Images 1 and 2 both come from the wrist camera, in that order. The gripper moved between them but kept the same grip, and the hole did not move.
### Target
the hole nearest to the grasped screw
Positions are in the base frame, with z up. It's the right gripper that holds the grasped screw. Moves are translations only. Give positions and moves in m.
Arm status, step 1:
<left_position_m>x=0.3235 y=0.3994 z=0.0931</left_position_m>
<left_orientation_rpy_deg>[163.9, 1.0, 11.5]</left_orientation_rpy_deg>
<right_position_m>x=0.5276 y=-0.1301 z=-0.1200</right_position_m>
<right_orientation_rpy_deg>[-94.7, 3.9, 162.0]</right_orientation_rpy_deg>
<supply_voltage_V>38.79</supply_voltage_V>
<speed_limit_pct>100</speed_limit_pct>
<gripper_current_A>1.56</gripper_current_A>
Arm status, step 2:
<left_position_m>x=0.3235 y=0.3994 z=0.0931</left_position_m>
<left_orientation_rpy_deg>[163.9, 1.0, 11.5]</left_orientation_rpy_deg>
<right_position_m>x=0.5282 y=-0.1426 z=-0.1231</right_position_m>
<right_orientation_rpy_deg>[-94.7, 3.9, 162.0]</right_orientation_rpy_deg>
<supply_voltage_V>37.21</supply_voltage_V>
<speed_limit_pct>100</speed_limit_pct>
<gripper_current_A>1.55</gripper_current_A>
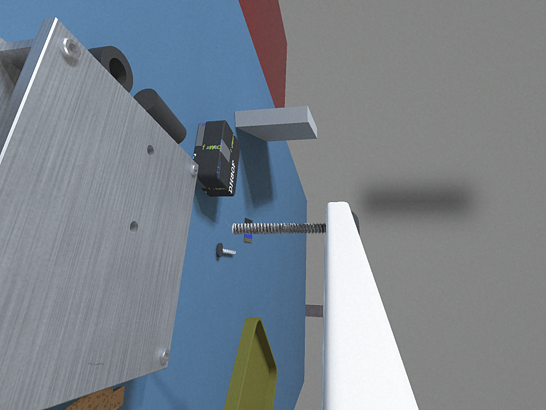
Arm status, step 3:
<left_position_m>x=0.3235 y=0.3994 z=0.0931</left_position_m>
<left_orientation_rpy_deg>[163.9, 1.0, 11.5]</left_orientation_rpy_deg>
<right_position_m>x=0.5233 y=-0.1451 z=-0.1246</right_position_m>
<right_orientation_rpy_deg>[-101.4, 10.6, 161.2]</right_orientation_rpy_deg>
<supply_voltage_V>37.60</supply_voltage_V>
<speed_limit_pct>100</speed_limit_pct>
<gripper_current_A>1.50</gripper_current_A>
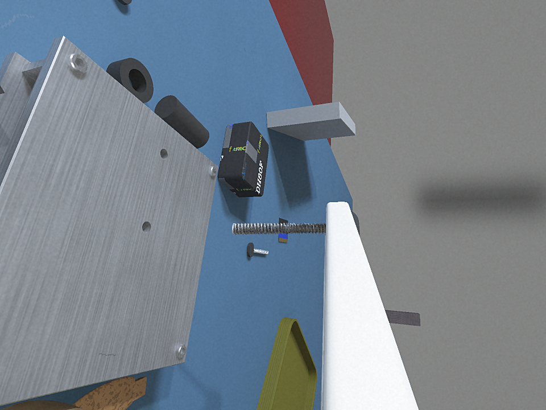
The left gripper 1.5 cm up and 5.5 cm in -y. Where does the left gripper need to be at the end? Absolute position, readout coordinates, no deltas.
x=0.3235 y=0.3444 z=0.1081
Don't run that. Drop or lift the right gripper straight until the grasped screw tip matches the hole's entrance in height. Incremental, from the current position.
x=0.0000 y=0.0000 z=-0.0386
